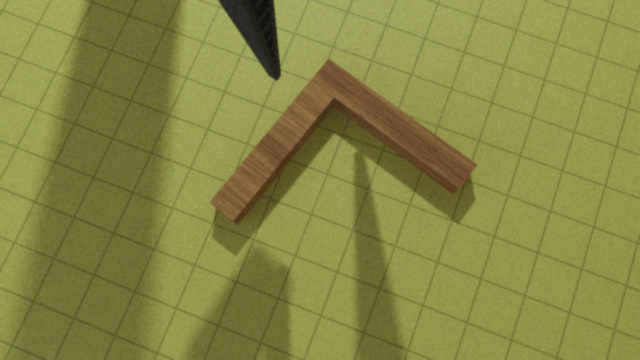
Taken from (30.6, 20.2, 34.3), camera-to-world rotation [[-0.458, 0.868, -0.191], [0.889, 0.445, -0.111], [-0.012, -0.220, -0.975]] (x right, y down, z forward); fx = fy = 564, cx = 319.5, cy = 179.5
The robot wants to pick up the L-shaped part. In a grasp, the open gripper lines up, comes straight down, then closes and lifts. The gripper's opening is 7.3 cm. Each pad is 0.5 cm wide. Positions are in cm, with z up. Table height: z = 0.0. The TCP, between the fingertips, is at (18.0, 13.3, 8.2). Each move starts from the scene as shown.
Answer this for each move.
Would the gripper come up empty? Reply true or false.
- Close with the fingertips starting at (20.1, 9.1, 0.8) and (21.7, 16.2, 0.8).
false
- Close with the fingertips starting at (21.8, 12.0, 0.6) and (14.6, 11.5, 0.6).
true
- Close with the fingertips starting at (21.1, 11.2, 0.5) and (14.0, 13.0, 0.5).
true
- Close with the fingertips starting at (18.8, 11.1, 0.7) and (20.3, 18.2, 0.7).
false
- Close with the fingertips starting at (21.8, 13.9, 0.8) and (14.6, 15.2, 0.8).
true
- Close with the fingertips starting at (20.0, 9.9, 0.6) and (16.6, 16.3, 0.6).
true
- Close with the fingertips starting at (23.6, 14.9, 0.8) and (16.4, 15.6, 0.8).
false
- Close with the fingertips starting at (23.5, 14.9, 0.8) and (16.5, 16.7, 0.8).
false
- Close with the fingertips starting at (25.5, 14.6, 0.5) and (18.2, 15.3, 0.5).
true
